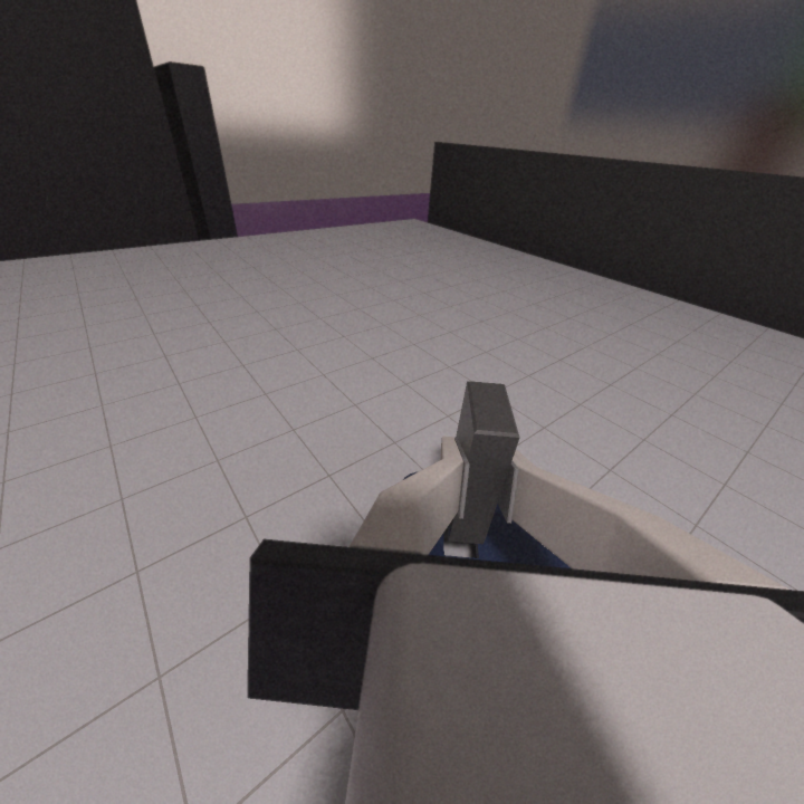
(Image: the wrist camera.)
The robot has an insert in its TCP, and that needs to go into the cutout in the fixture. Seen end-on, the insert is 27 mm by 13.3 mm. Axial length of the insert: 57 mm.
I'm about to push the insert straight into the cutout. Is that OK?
Yes. It's lined up and straight, so guide it straight in.
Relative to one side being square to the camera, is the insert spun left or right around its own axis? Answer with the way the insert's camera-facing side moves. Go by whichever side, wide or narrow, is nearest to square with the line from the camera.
right
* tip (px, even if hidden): [463, 513]
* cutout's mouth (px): [459, 526]
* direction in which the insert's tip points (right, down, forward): [-0.05, 0.80, 0.59]
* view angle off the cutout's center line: 35.7°
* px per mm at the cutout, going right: 2.4
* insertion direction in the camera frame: [-0.05, 0.80, 0.59]
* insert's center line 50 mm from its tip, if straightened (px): [486, 421]
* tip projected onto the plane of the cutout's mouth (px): [459, 526]
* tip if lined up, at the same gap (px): [462, 513]
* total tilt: 0.2°
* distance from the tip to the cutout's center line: 0.2 mm
